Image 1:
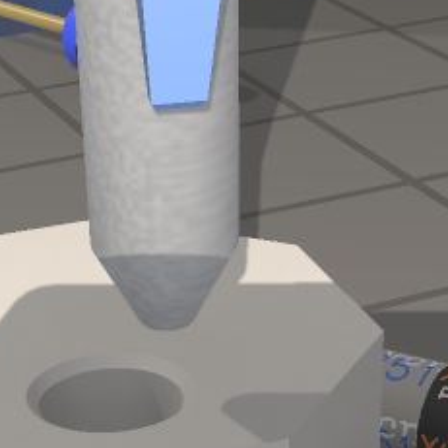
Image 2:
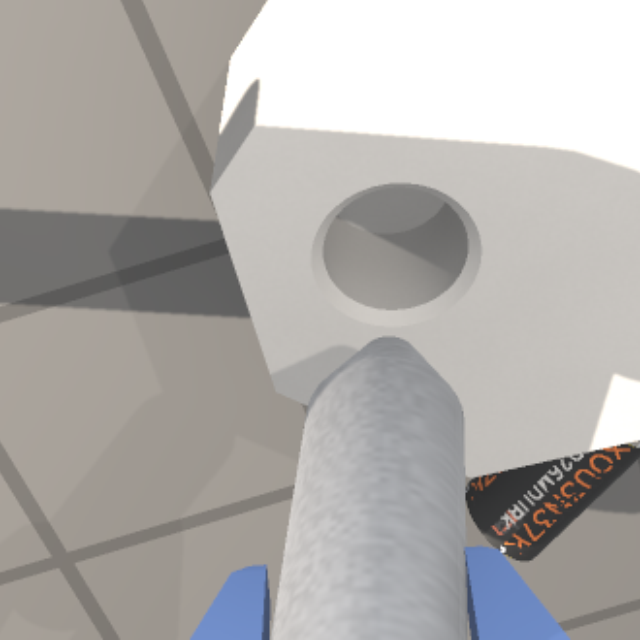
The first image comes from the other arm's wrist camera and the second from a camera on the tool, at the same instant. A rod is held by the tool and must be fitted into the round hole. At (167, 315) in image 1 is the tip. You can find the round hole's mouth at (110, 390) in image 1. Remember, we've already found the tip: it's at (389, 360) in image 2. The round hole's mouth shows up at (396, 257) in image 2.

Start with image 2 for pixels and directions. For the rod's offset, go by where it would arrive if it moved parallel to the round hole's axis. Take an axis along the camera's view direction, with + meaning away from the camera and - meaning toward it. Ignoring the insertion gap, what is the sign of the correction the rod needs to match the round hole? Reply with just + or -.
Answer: -
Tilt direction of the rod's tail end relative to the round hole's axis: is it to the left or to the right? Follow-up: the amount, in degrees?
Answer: 6° left
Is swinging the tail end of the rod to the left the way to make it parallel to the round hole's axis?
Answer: no
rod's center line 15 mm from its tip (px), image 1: (163, 213)
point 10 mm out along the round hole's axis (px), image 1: (105, 324)
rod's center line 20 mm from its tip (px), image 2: (381, 474)
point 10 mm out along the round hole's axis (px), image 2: (401, 301)
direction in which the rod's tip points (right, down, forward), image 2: [0.00, -0.42, 0.91]
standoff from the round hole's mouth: 11.3 mm
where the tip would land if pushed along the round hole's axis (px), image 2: (384, 306)
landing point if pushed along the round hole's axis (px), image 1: (170, 391)
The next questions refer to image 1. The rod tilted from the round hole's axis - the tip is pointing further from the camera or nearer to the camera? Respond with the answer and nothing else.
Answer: further
